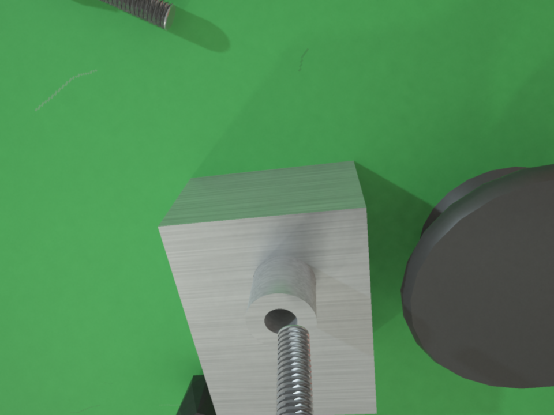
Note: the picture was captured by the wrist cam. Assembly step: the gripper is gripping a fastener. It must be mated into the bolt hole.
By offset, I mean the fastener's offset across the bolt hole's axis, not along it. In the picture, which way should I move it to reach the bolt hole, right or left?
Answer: left
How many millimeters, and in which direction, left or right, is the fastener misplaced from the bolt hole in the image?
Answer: 2.2 mm, right
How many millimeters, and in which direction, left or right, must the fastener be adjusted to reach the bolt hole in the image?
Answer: 2.2 mm, left
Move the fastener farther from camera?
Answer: Yes
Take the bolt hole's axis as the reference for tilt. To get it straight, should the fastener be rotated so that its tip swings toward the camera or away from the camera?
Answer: Away from the camera
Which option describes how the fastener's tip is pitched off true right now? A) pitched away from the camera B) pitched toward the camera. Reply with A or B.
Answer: B
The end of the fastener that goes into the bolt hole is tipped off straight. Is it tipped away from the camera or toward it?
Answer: toward
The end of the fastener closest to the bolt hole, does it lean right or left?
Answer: It leans left.
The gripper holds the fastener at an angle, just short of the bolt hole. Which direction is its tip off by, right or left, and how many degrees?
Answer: Left, 3.2 degrees
